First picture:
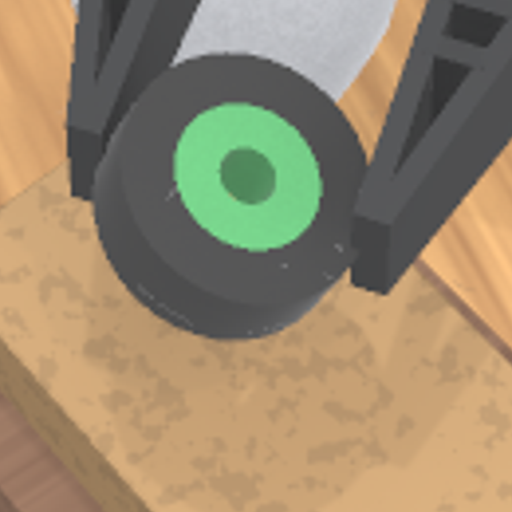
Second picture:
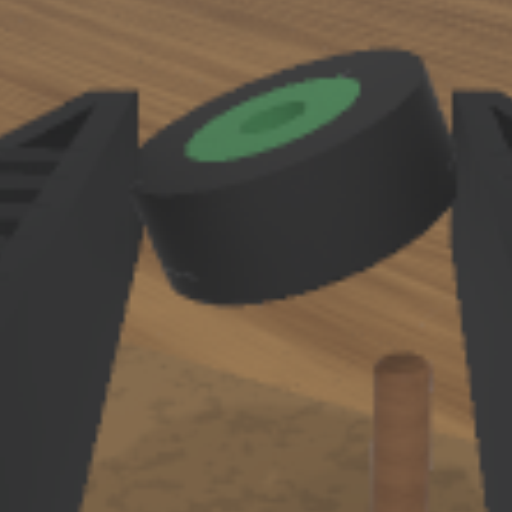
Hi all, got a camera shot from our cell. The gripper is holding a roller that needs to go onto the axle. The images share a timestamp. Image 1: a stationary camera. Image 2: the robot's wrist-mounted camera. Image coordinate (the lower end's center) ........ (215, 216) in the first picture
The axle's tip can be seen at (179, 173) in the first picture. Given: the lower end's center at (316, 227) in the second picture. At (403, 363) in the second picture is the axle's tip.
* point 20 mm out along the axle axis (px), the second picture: (406, 183)
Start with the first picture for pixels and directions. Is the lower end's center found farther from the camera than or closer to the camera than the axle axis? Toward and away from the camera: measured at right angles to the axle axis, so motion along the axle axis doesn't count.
closer
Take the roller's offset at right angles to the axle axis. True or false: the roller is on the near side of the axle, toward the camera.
True
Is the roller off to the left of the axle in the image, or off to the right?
It's off to the right.
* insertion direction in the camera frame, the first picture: [0.04, 0.70, 0.71]
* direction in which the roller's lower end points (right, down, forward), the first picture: [-0.28, 0.57, 0.77]
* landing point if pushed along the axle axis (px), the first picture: (216, 259)
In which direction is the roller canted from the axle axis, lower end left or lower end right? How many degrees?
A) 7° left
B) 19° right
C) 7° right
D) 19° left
D
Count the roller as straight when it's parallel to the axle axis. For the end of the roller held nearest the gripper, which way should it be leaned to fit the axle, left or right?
left
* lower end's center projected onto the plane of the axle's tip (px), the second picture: (317, 318)
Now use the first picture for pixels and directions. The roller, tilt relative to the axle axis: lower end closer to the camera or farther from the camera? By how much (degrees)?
8° farther
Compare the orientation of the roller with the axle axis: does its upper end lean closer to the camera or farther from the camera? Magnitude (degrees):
8° closer
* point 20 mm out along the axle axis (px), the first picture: (176, 91)
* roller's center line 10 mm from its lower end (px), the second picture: (283, 144)
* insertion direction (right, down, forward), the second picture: [0.00, 0.99, 0.17]
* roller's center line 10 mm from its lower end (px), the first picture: (240, 185)
